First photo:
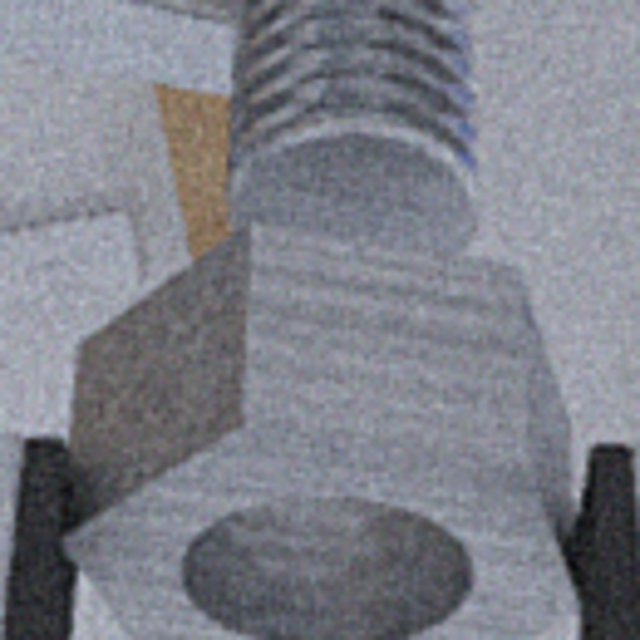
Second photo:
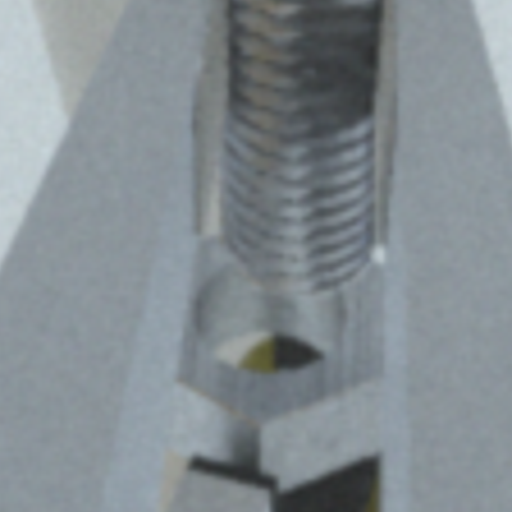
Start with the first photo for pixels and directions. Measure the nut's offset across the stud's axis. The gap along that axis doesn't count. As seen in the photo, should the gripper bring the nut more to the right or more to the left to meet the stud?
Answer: It should bring it more to the right.
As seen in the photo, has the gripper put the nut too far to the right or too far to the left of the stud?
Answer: It has put it too far to the left.
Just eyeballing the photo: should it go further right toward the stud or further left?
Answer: It should go further right.
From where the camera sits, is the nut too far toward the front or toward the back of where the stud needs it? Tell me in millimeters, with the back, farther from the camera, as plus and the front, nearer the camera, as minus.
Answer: +2.4 mm
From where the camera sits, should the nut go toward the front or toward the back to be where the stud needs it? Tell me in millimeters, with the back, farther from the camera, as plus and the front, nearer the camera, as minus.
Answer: -2.4 mm
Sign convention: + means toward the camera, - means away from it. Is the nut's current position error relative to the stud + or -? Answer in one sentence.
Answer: The error is -.
